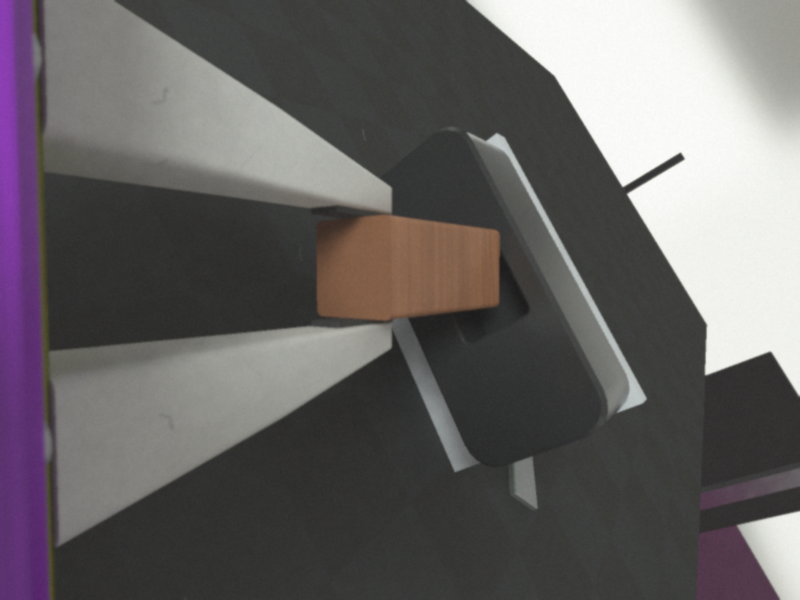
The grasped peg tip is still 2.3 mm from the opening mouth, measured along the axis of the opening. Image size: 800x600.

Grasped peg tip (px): x=465, y=268
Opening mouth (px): x=479, y=294
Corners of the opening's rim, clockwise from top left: x=435, y=279, x=494, y=242, x=529, y=311, x=466, y=345
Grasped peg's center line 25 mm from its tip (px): x=417, y=268
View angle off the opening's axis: 26 degrees
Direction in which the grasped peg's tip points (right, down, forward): [0.60, -0.05, 0.80]
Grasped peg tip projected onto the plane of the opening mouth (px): x=468, y=268

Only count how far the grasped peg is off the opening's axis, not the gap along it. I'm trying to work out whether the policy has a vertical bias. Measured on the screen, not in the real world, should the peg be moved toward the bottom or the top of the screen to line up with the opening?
Bottom

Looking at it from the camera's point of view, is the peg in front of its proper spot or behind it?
behind

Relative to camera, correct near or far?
Near

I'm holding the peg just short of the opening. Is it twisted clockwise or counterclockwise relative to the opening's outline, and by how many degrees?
Clockwise, 29 degrees.

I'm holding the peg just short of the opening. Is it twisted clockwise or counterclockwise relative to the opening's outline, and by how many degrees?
Clockwise, 29 degrees.

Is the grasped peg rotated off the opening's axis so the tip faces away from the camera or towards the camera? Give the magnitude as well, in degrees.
Towards, 3 degrees

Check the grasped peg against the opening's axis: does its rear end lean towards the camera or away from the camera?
Away
